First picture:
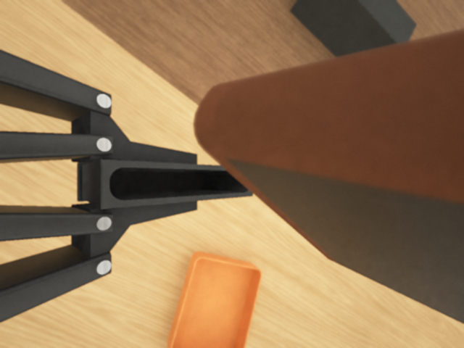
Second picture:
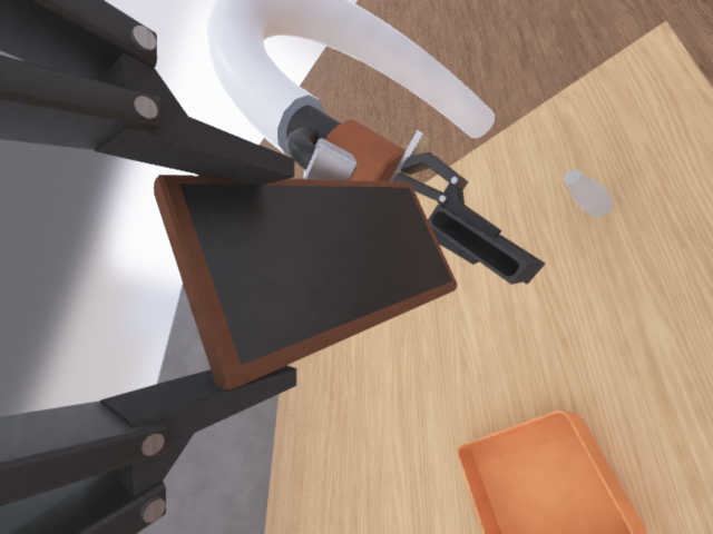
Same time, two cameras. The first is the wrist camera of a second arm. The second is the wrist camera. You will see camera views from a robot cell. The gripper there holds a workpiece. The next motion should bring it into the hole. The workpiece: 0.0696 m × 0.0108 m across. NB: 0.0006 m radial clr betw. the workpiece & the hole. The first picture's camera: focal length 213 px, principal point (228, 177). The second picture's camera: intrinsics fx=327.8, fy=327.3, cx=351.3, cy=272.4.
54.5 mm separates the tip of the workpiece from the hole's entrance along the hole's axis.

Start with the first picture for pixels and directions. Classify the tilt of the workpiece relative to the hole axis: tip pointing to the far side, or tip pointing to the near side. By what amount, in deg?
1° to the near side
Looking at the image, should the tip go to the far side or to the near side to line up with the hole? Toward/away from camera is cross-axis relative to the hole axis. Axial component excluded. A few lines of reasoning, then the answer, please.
The first picture: tip at (295, 204), hole at (196, 182)
The second picture: tip at (427, 236), hole at (471, 241)
Let g be the gap along the axis, d the offset away from the first picture's camera, and s the offset downward in the first picture
s ≈ 4.8 mm
In the first picture it looks 23.9 mm out along the axis: 0.53 g + 0.84 d - 0.04 s = 23.9
In the second picture it looks 24.5 mm out along the axis: 0.32 g - 0.83 d + 0.47 s = 24.5
Solving: g = 54.6 mm, d = -5.8 mm
Final answer: Far side
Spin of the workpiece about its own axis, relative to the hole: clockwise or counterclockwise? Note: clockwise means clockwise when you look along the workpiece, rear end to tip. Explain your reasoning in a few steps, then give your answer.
Across its tip, its midline runs from (287, 219) to (302, 189)
Matched to the hole, that would run from (292, 220) to (298, 187)
So it's rolled about 30° clockwise
Final answer: Clockwise
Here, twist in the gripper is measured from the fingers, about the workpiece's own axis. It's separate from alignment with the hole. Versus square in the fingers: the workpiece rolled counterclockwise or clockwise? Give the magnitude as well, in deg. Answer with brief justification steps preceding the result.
Across its tip, its midline runs from (287, 219) to (302, 189)
Square in the fingers, that would run from (285, 215) to (304, 193)
So it's rolled about 22° counterclockwise
Final answer: 22° counterclockwise
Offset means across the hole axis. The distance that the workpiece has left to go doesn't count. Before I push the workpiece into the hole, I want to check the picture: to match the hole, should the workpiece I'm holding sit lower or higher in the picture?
higher
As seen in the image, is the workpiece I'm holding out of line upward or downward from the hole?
downward
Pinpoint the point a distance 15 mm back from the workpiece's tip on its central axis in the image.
(364, 226)
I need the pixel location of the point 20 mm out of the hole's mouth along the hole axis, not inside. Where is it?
(224, 183)
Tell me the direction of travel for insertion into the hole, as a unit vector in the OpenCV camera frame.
[-0.65, 0.00, 0.76]
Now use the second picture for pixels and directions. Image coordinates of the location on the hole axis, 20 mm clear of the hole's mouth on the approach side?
(461, 239)
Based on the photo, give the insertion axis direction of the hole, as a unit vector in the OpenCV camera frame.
[0.62, -0.02, 0.79]
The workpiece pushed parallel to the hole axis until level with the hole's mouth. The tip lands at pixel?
(460, 241)
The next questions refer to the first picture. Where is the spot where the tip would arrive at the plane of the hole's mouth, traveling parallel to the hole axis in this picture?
(184, 192)
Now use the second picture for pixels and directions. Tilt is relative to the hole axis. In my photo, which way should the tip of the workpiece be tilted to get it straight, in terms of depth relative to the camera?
Away from the camera
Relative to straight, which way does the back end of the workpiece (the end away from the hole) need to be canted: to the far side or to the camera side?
Camera side
